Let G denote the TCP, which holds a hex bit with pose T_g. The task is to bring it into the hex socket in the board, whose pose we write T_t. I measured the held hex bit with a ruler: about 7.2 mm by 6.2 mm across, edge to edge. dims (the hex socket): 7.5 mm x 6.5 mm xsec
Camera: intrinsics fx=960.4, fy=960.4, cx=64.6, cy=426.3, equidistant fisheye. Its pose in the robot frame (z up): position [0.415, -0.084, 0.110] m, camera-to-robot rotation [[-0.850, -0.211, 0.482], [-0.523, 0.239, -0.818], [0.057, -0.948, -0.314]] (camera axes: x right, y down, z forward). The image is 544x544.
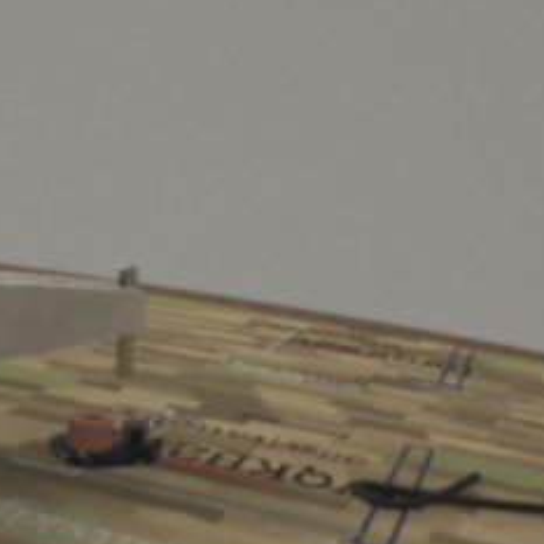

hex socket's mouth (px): x=91, y=417
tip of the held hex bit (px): x=125, y=377
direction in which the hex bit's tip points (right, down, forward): [-0.01, 0.95, 0.32]
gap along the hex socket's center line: 7 mm
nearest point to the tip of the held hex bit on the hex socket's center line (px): x=92, y=397
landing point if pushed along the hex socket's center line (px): x=123, y=395
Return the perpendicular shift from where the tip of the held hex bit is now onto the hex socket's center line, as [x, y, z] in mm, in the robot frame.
[-4.1, 30.9, 0.0]
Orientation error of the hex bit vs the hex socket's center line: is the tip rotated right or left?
right
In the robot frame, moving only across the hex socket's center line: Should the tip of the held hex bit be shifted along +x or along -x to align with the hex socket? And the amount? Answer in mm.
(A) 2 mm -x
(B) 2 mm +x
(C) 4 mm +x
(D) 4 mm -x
D
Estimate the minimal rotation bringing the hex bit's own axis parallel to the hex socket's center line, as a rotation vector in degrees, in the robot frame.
[2, -2, 0]
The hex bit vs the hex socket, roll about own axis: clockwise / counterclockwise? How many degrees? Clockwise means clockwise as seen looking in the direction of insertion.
Hard to tell from this view: probably between 22° clockwise and 34° counterclockwise. A closer look or another angle would help.
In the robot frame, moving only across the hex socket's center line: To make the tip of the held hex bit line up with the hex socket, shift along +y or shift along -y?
+y
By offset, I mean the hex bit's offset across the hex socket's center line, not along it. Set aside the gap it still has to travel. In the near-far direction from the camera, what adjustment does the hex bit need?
Move it nearer the camera.
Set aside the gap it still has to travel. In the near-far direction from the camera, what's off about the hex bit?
It's too far from the camera.
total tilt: 3°
